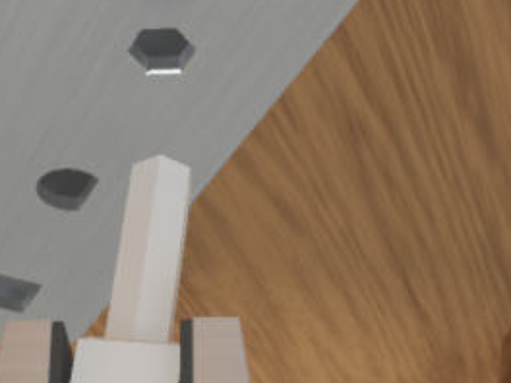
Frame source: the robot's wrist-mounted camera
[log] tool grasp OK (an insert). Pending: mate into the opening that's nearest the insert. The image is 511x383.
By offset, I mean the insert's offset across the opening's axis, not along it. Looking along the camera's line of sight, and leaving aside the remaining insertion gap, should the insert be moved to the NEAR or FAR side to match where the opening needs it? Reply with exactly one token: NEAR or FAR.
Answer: NEAR
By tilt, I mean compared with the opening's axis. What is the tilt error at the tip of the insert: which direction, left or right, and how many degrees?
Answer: Right, 6°
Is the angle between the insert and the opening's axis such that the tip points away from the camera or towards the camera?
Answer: Away
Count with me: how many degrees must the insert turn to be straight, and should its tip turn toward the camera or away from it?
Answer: 4 degrees, toward the camera.
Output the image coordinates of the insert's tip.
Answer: (162, 177)
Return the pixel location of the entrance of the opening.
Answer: (161, 51)
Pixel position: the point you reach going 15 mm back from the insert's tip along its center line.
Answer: (147, 277)
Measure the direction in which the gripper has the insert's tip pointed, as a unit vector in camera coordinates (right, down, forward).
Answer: [0.10, -0.88, 0.47]
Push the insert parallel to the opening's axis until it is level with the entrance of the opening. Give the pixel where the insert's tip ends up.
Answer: (163, 67)
